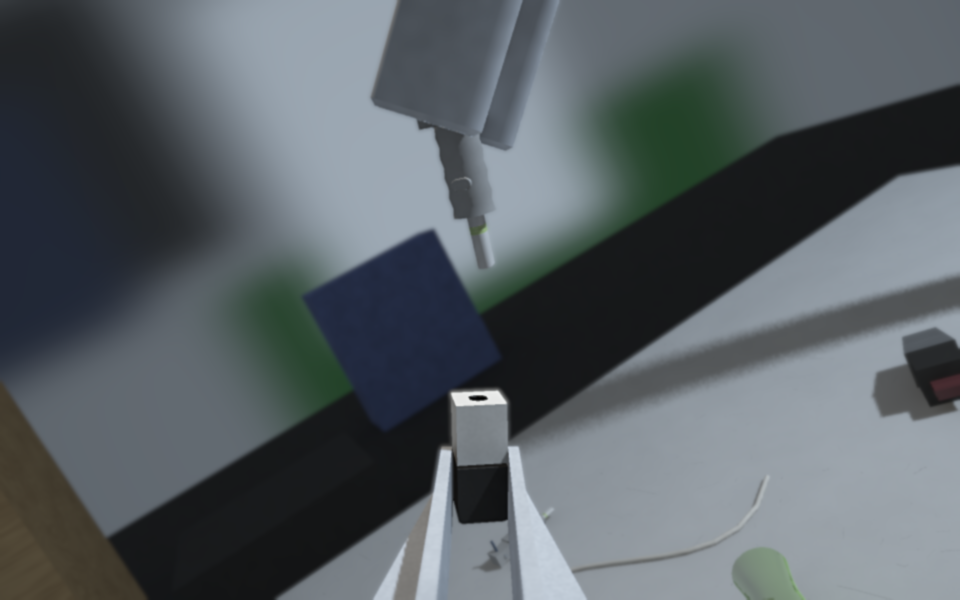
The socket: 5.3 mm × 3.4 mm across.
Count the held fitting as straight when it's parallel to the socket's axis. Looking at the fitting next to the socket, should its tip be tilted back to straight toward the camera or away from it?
Its tip should be tilted back toward the camera.
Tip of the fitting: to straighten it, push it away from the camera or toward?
Toward
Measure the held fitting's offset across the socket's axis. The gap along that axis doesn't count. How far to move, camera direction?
1.8 mm toward the camera.
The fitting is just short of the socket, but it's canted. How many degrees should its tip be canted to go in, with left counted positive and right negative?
+12°
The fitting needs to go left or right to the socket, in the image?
Left
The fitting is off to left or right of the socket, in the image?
Right
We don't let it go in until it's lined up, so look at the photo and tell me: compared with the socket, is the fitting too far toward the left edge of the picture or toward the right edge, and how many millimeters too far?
Toward the right edge, 2.2 mm
